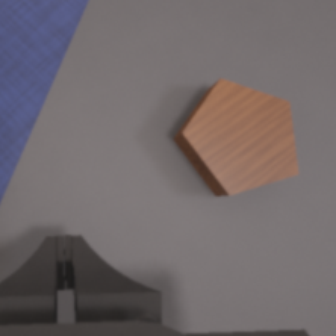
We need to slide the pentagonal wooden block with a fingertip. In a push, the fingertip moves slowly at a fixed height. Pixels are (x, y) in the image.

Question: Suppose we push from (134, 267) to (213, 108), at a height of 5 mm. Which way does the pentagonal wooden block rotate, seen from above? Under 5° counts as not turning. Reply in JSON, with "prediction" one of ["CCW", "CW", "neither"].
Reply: {"prediction": "CW"}
